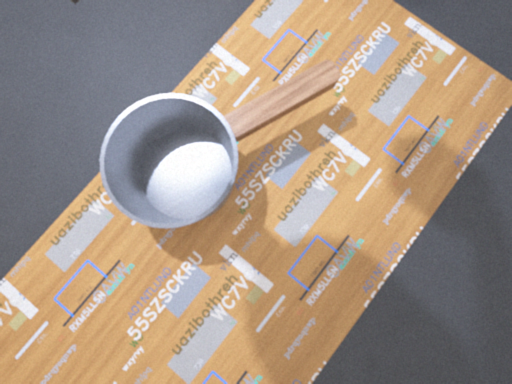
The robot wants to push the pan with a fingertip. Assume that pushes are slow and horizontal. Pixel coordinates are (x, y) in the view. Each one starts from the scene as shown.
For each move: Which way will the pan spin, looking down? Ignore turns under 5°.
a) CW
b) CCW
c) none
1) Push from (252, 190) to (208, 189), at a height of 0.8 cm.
a
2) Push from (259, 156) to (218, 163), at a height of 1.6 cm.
c
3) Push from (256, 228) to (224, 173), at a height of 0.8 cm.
b
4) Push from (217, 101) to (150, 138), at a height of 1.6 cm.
b
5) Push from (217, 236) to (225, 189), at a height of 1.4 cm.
b
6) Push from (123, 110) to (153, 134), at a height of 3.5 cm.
c
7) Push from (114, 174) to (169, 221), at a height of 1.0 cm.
b
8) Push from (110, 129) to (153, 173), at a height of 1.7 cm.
b
